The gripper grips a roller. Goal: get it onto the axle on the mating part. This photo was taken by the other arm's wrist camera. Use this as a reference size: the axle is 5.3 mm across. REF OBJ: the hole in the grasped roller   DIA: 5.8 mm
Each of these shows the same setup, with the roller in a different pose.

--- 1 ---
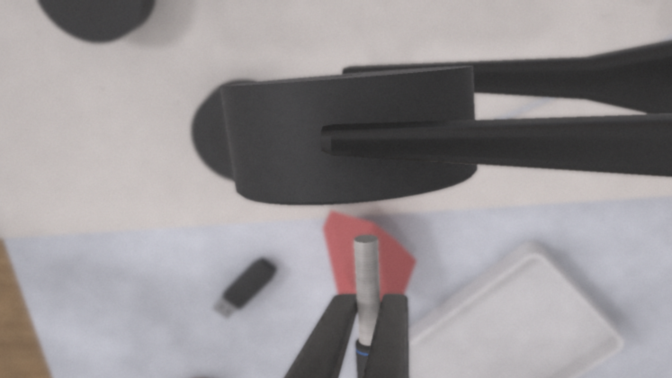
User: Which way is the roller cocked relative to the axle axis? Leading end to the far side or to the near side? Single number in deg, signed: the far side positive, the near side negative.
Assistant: -5.5
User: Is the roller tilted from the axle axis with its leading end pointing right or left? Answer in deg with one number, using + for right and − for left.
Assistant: +2.8
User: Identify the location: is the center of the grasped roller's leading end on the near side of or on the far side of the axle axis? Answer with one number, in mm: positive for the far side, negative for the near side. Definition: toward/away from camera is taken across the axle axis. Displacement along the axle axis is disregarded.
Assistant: -1.5
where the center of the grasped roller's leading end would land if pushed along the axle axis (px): (361, 241)

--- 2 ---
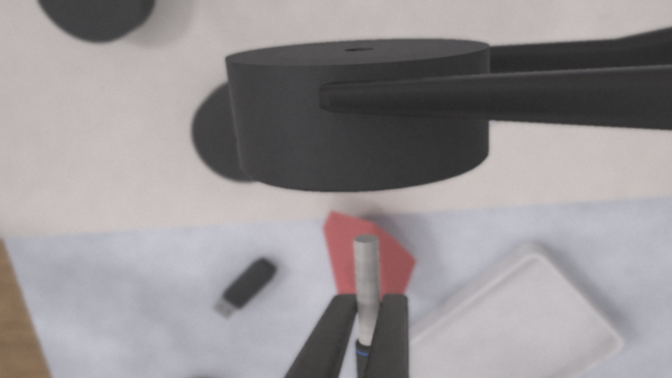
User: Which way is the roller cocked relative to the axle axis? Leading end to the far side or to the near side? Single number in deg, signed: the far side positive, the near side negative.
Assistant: +0.4
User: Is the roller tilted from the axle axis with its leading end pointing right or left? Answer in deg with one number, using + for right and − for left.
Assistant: +1.3
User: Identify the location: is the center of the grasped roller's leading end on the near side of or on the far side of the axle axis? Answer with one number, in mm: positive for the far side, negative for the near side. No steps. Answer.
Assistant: -3.6
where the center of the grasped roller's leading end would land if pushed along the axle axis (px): (369, 244)

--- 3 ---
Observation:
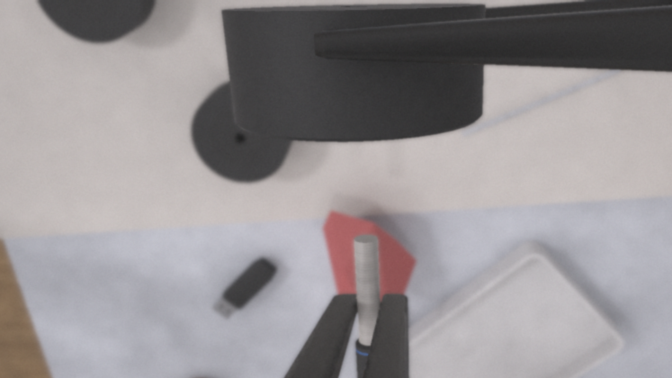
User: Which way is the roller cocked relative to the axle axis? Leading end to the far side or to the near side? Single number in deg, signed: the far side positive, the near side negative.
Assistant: 0.0
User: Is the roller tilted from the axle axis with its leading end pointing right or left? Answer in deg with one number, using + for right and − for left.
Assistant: 0.0
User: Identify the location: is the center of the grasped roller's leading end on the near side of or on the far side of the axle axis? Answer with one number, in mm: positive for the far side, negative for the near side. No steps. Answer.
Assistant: 0.0
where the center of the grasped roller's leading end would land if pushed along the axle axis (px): (365, 238)

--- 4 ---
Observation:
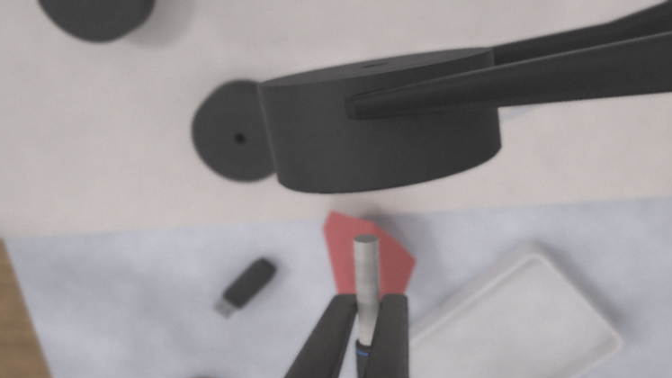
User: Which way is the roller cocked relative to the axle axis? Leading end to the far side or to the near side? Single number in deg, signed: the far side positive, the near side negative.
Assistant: -2.4
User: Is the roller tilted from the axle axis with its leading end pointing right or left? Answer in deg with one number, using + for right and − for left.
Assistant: +7.2
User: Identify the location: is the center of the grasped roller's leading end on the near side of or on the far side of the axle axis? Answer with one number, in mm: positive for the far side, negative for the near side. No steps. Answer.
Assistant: +7.8
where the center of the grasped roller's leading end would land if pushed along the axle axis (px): (391, 225)
